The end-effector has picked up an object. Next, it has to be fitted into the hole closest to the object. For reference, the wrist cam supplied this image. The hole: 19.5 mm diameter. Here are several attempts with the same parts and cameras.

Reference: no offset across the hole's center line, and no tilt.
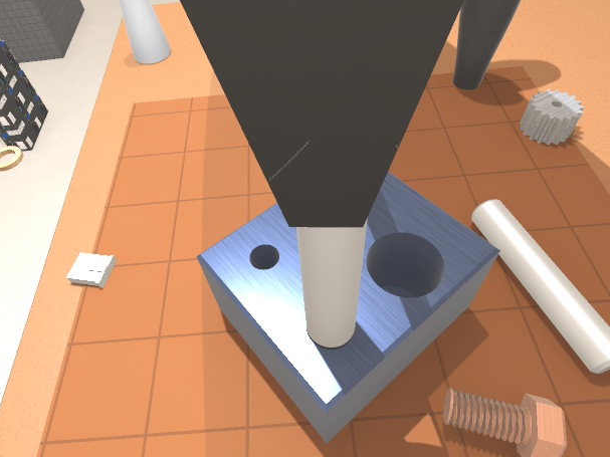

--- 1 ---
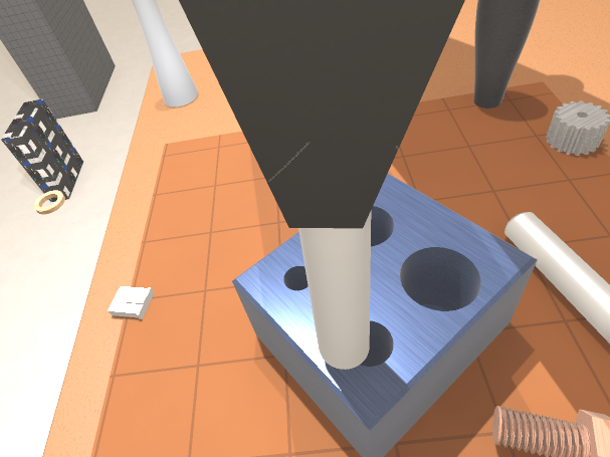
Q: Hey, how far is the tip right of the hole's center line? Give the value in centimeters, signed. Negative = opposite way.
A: -0.96

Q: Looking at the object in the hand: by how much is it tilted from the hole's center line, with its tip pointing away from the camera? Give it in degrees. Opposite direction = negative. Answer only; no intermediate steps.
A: -1.1

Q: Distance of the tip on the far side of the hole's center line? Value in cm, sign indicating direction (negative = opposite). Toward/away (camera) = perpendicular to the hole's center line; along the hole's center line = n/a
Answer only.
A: -0.42

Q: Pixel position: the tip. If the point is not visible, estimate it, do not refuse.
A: (343, 347)

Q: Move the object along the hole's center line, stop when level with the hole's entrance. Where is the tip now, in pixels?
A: (344, 354)

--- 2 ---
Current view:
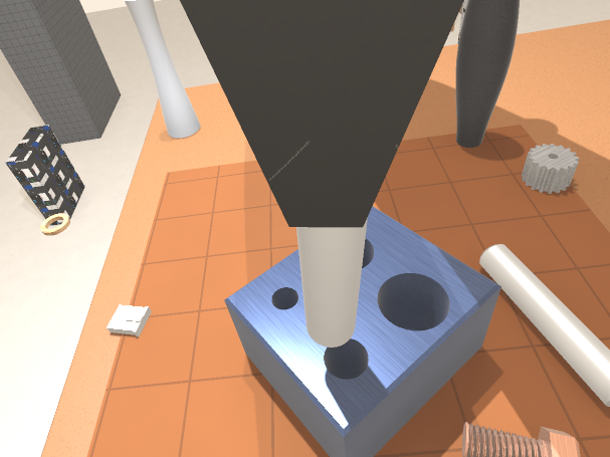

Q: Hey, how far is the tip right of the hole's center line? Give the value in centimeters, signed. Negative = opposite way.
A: -0.49

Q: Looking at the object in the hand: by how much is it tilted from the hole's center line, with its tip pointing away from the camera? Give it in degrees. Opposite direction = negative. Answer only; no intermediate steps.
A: 8.9

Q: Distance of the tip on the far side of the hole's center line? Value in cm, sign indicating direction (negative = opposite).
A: 0.05

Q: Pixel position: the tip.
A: (330, 325)

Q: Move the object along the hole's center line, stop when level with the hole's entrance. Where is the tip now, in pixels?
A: (334, 357)

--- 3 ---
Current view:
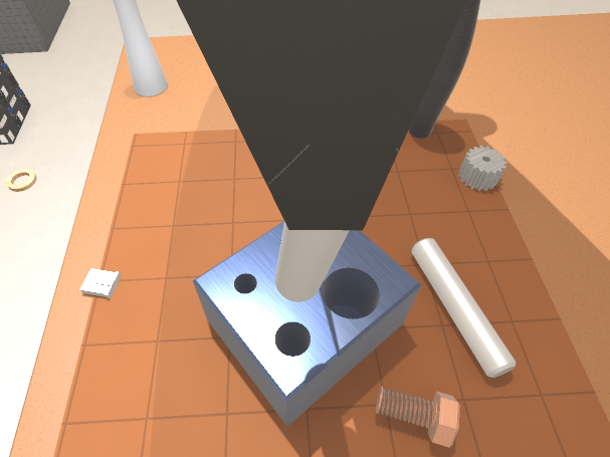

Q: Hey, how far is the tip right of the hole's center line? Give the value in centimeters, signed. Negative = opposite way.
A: 0.22

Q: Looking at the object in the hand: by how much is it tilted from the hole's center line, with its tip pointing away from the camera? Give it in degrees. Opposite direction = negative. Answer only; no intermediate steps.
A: 12.1

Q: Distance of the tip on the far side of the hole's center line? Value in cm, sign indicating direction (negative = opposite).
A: -0.04

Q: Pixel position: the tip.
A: (297, 280)

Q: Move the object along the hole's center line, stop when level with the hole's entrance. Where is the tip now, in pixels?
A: (296, 339)

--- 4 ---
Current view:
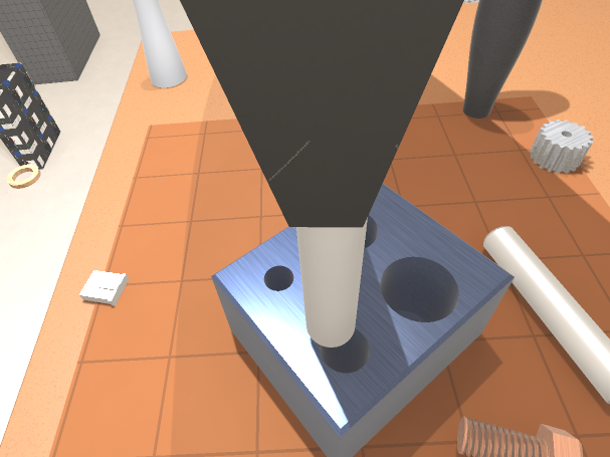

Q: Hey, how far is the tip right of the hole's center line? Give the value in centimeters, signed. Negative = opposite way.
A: -0.60

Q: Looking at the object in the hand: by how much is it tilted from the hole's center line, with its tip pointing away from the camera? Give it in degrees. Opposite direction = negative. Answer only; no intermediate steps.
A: 3.2

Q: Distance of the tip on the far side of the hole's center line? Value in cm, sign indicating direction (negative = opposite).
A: 0.64

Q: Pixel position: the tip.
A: (330, 325)

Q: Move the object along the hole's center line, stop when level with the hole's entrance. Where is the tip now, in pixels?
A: (330, 332)

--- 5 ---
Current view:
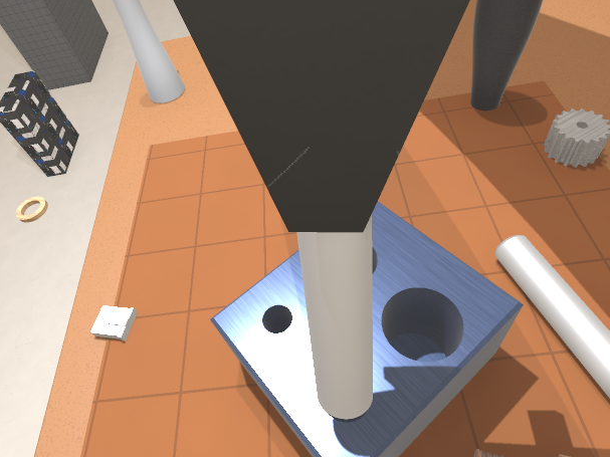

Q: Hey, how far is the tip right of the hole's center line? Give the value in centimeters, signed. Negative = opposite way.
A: 0.03

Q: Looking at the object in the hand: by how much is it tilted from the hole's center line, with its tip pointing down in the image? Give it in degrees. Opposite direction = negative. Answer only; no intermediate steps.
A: 17.9

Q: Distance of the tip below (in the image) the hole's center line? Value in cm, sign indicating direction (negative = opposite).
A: 0.52

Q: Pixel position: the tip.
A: (345, 396)

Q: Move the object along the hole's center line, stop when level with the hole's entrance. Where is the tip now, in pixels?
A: (347, 409)

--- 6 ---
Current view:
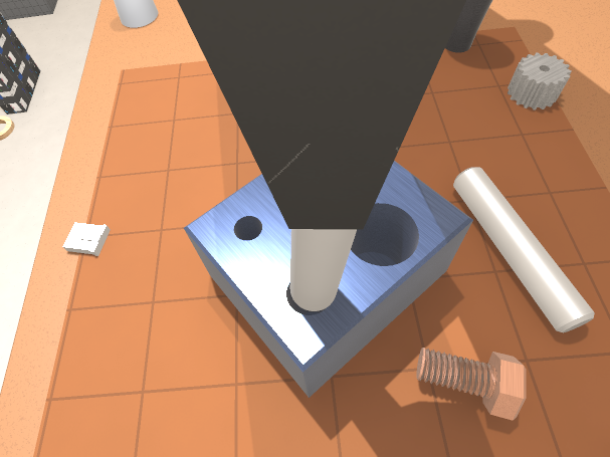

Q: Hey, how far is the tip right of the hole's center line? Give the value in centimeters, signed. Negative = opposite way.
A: 0.18

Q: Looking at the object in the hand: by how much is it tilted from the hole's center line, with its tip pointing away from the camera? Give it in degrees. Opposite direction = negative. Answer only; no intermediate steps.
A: 4.6

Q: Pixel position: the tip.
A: (313, 290)

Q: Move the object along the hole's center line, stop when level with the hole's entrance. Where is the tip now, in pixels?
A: (313, 292)

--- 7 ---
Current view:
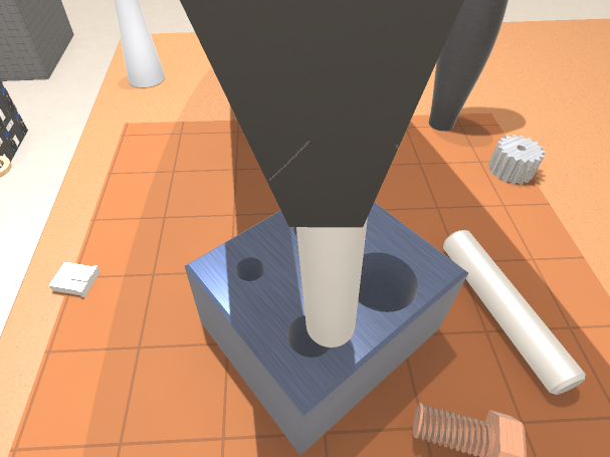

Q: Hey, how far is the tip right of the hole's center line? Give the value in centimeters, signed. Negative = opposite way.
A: 0.75

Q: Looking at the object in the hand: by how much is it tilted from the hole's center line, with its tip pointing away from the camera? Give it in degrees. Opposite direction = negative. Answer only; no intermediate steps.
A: 5.2

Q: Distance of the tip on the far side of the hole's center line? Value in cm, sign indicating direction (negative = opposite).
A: -0.07

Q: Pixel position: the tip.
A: (330, 325)

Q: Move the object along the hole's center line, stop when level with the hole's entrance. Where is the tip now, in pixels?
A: (328, 339)
